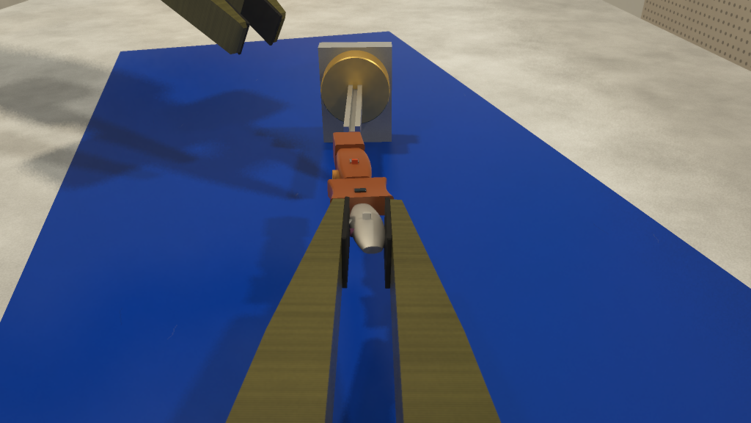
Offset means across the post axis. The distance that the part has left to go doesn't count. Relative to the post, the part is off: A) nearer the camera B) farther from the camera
A
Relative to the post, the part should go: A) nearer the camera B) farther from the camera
B
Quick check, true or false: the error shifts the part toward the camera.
True
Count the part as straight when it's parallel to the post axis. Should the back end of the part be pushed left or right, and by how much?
Left, 7°
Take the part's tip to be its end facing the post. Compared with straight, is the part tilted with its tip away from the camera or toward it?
It's tilted with its tip away from the camera.
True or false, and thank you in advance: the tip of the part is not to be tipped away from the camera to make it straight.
True
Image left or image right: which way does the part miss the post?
Image left
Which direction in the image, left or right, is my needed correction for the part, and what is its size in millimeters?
Right, 1.9 mm
